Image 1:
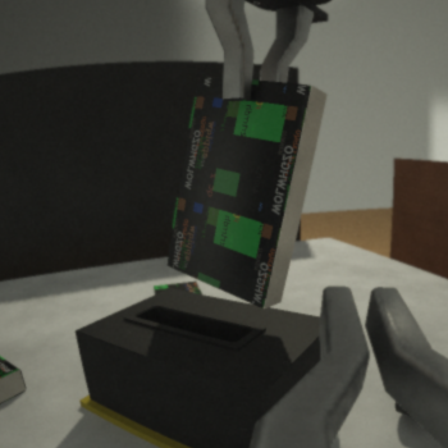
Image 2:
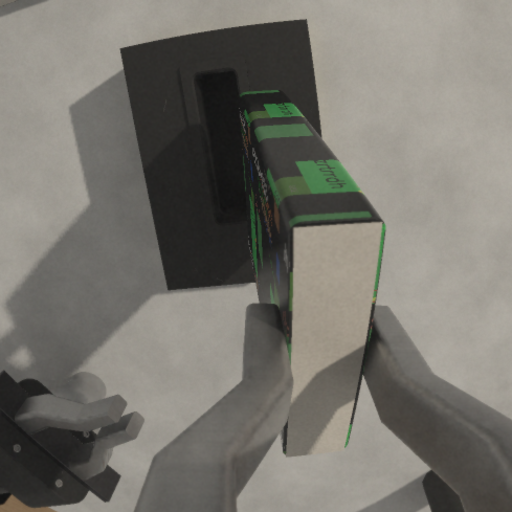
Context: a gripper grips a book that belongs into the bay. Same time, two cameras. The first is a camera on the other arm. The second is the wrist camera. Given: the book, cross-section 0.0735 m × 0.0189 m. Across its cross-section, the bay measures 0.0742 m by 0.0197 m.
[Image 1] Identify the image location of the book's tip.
(220, 282)
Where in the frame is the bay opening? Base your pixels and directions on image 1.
(190, 321)
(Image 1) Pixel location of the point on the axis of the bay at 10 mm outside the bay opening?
(188, 305)
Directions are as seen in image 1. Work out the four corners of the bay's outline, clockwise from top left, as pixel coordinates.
(133, 315), (155, 305), (254, 328), (234, 342)
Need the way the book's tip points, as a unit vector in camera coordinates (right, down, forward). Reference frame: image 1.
[-0.19, 0.93, 0.32]
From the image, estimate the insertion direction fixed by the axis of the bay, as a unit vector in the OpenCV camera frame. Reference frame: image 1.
[0.03, 0.95, 0.31]
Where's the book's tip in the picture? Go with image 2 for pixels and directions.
(266, 173)
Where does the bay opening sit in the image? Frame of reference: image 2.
(225, 148)
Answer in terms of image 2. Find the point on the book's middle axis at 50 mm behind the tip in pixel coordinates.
(284, 228)
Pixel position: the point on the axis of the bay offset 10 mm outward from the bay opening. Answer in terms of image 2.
(223, 151)
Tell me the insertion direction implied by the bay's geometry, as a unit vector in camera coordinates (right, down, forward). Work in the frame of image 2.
[0.13, -0.46, 0.88]
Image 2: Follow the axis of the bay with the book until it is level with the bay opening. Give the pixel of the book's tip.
(265, 165)
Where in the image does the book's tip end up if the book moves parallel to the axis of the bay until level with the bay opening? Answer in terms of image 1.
(222, 314)
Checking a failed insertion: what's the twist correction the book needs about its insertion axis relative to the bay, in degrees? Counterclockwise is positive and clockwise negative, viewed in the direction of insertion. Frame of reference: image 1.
4°
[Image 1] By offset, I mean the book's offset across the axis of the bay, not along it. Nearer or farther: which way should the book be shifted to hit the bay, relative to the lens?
Nearer
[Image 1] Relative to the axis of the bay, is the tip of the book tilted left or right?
left
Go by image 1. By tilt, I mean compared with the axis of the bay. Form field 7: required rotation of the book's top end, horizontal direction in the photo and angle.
Left, 12°
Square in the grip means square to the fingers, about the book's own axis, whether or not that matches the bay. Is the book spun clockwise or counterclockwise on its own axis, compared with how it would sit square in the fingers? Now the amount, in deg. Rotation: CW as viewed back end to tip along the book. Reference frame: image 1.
counterclockwise, 6°
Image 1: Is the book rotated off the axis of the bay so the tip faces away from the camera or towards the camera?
away
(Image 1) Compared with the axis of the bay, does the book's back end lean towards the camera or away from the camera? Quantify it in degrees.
towards, 2°
